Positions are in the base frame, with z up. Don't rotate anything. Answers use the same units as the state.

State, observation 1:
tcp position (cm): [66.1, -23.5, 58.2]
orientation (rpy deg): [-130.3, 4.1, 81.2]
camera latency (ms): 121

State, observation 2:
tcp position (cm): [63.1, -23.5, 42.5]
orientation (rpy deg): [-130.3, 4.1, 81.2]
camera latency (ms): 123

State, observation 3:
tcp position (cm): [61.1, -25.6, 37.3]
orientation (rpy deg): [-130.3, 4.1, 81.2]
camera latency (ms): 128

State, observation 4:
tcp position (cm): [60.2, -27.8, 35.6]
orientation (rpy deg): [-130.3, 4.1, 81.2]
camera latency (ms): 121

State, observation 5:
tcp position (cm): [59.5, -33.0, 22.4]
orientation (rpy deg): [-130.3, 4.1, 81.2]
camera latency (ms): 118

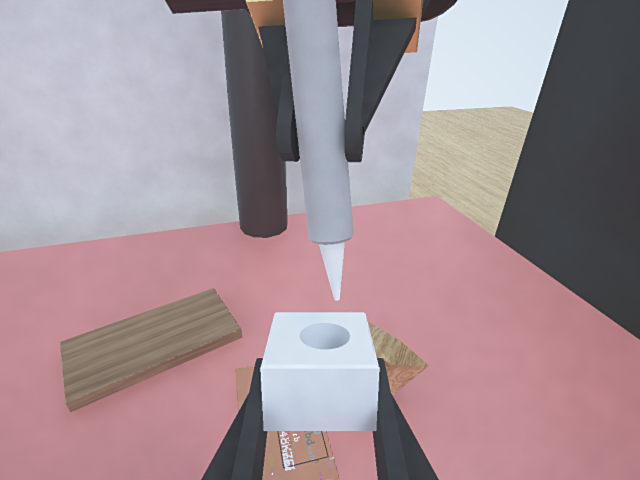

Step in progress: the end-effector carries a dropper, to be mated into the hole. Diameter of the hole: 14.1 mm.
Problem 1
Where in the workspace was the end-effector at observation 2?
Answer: [63.1, -23.5, 42.5]
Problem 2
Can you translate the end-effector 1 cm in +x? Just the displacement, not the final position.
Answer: [1.0, 0.0, 0.0]
